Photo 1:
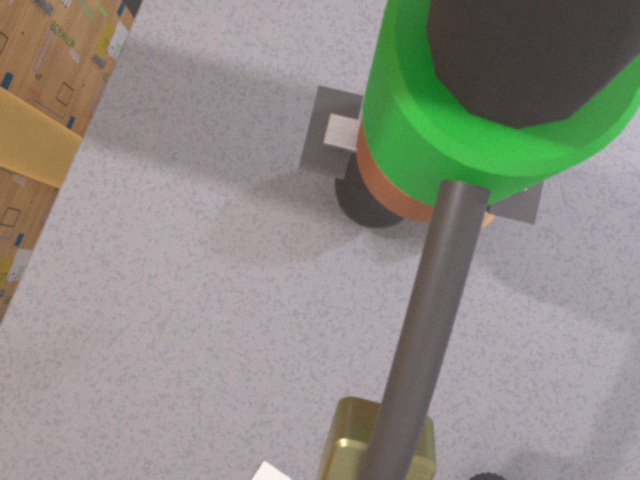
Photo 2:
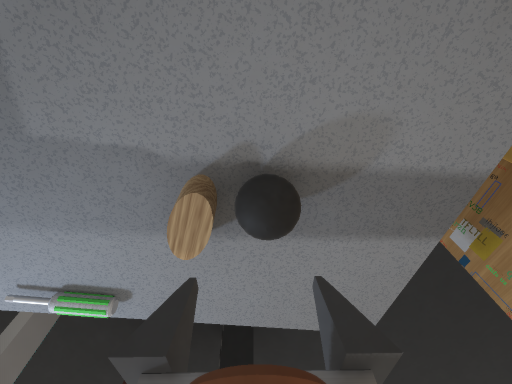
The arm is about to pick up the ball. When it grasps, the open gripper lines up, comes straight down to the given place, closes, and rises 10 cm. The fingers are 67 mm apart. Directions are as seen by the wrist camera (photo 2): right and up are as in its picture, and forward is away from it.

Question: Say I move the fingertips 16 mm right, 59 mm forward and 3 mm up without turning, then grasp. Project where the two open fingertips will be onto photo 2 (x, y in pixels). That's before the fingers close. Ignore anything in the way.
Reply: (233, 252) and (315, 251)

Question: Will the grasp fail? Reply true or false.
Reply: true

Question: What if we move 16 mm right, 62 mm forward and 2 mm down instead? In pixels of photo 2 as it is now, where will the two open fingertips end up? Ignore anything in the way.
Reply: (234, 257) and (315, 256)

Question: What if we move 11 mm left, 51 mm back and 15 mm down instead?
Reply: (133, 376) and (318, 373)

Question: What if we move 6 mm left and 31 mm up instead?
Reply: (186, 229) and (302, 227)

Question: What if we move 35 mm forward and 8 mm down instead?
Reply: (209, 274) and (301, 273)

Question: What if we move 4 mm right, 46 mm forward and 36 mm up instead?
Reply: (216, 213) and (303, 212)

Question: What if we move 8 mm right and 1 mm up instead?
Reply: (211, 281) and (327, 279)

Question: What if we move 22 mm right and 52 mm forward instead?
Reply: (241, 257) and (325, 256)
